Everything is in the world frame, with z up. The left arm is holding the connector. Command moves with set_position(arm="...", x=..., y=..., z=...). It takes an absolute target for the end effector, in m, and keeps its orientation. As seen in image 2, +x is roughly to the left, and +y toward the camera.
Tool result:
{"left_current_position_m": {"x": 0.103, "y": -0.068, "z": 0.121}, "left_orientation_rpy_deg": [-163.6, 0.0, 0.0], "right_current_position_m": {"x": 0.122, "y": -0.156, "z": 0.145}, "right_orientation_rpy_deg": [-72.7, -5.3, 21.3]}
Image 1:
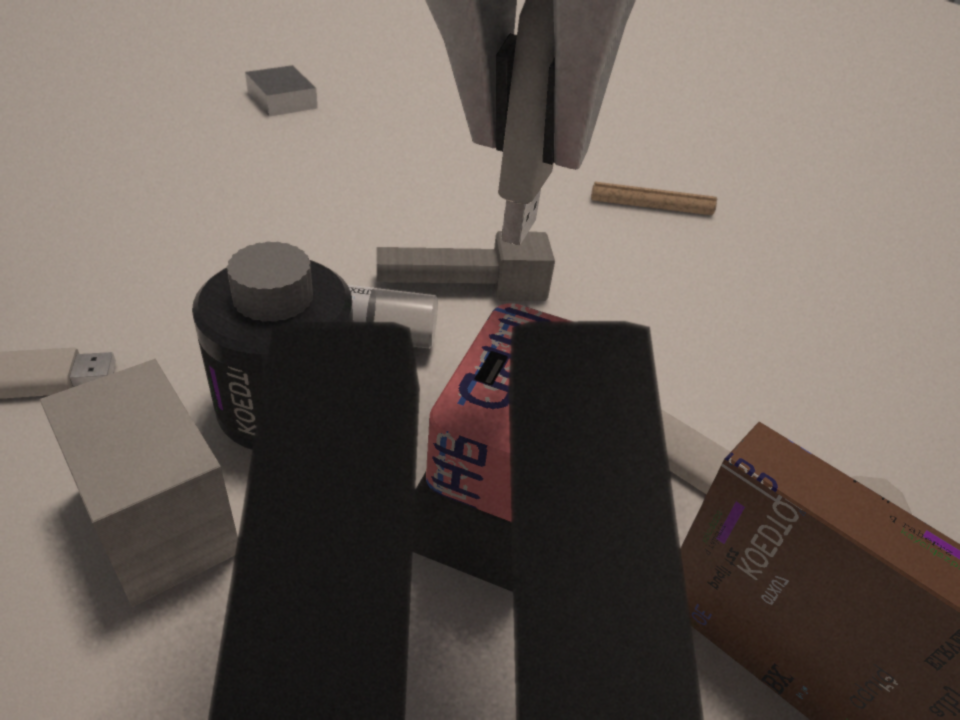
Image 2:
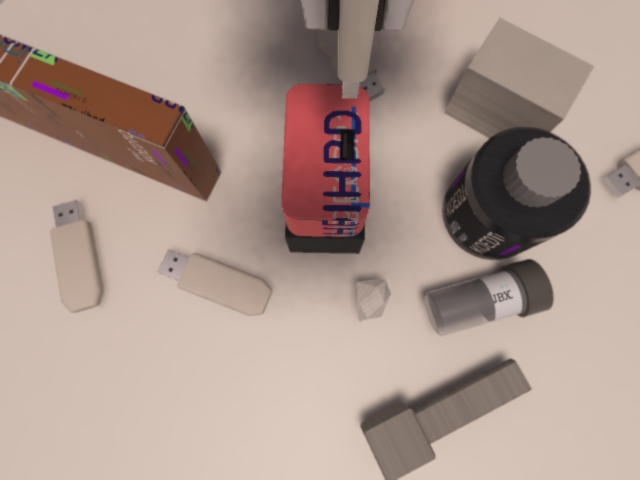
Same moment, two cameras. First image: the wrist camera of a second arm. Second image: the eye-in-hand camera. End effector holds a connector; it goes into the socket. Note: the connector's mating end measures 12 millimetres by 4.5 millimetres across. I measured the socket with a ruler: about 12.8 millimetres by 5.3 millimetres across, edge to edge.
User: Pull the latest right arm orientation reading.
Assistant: [-72.7, -5.3, 21.3]

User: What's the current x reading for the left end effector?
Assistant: 0.103

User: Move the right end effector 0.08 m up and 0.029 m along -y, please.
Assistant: set_position(arm="right", x=0.122, y=-0.185, z=0.225)

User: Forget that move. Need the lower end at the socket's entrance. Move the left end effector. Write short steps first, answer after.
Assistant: Now at {"x": 0.103, "y": -0.068, "z": 0.121}
Move by {"x": -0.002, "y": -0.001, "z": -0.043}
x: 0.103 - 0.002 = 0.101
y: -0.068 - 0.001 = -0.069
z: 0.121 - 0.043 = 0.078
Answer: set_position(arm="left", x=0.101, y=-0.069, z=0.078)
